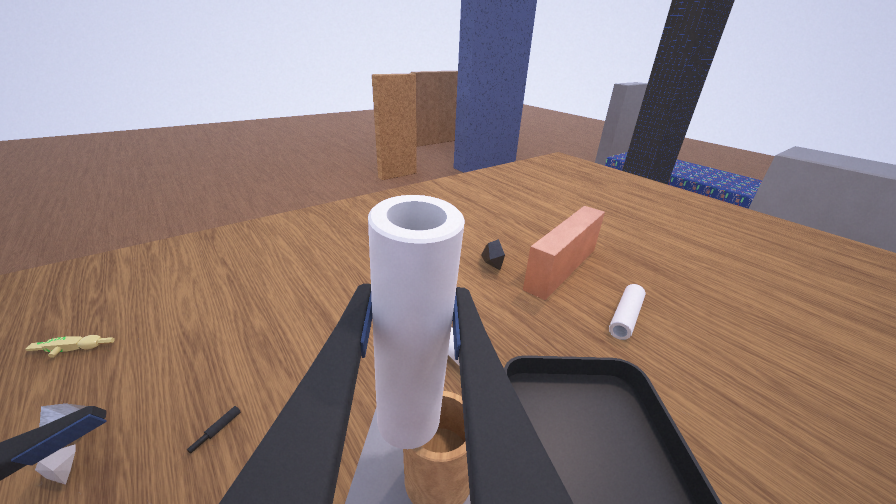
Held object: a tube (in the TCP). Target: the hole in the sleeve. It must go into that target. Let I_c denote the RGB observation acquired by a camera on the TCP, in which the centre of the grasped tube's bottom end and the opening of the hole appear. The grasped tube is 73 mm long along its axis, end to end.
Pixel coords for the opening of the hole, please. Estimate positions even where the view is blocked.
[440, 422]

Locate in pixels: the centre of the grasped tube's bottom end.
[408, 417]

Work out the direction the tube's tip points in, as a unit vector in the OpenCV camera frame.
[-0.08, 0.82, 0.56]

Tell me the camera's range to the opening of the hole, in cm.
13.0 cm

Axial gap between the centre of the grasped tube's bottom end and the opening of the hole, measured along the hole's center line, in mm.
3 mm

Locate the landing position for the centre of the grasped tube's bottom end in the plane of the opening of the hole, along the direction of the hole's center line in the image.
[408, 424]

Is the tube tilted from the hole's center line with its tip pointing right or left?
left

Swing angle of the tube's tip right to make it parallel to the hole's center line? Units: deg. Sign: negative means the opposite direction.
3

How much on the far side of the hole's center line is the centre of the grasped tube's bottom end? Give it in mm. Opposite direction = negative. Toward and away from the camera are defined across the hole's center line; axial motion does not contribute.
0

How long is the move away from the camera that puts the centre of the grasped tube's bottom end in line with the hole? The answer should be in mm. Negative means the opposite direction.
0

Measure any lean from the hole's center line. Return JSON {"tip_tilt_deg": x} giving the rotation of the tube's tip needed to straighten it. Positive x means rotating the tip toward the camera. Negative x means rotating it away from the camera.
{"tip_tilt_deg": 3}

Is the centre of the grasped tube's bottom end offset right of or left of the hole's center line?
left
